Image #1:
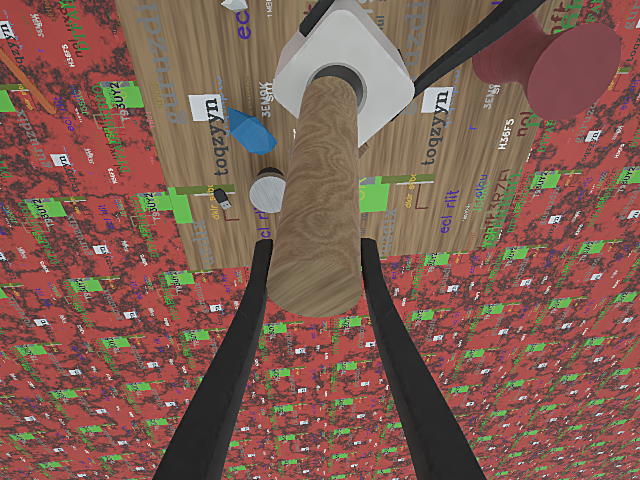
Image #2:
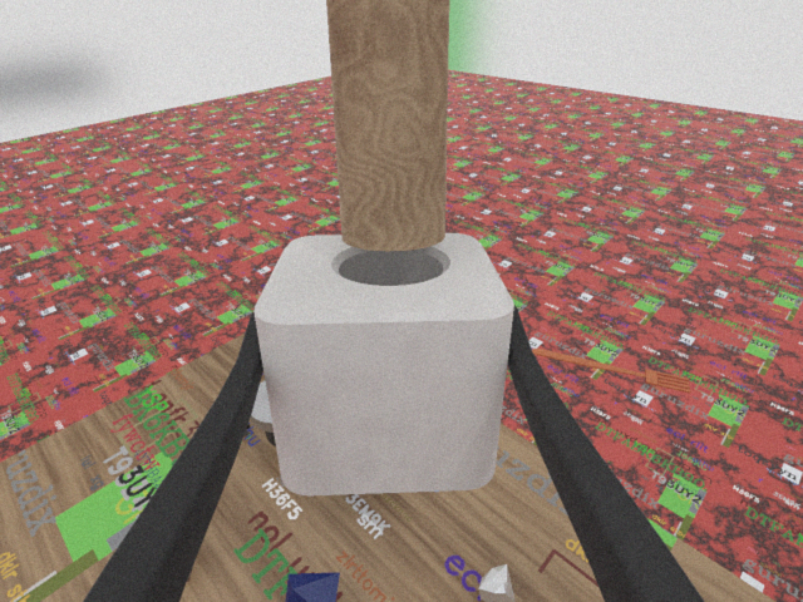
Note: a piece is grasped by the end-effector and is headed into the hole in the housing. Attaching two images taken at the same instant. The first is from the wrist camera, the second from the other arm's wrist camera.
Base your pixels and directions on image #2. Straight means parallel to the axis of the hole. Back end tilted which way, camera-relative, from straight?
Away from the camera.
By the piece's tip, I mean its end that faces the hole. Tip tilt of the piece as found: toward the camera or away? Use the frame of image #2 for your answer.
As found, the tip is tilted 4° toward the camera.
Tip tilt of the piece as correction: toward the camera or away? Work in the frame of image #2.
As correction, the tip should be tilted 4° away from the camera.
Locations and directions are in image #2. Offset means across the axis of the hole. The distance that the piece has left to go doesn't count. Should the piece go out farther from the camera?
No
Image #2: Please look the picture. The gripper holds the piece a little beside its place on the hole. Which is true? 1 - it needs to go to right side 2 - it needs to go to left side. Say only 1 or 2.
2
